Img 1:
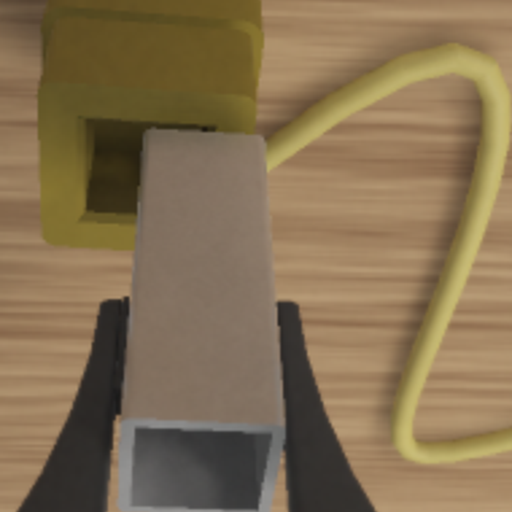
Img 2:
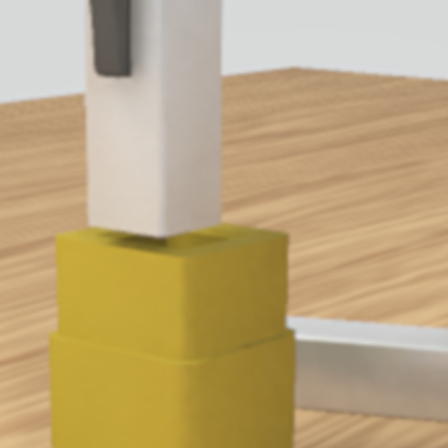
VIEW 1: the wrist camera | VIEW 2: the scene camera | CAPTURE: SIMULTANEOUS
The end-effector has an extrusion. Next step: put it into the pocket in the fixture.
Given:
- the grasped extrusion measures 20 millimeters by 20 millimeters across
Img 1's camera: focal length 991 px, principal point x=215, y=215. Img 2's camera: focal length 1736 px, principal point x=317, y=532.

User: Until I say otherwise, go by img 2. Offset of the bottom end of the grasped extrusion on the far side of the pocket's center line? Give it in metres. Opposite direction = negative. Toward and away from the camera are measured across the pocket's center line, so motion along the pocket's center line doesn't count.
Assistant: -0.0095
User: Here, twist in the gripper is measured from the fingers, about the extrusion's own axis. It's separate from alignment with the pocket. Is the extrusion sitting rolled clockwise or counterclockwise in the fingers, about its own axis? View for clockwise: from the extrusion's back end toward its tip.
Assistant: clockwise
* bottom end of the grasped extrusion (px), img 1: x=200, y=179
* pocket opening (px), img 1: x=143, y=175
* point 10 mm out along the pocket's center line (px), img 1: x=141, y=213
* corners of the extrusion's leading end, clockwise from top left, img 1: x=143, y=127, x=265, y=135, x=253, y=226, x=140, y=220
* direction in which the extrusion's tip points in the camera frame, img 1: [-0.01, -0.65, 0.76]
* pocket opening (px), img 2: x=173, y=234
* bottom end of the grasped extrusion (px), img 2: x=155, y=224
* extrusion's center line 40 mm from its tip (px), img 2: x=153, y=19
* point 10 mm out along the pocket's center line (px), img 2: x=173, y=186
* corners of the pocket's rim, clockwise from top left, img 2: x=103, y=235, x=166, y=222, x=242, y=233, x=180, y=248
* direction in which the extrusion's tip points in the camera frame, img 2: [-0.02, 0.94, 0.34]
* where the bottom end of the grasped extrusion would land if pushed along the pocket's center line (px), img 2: x=155, y=243
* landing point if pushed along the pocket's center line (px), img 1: x=200, y=165
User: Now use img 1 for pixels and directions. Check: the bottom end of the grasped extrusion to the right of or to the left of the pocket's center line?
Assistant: right
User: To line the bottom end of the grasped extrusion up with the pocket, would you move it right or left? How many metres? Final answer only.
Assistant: left, 0.0098 m
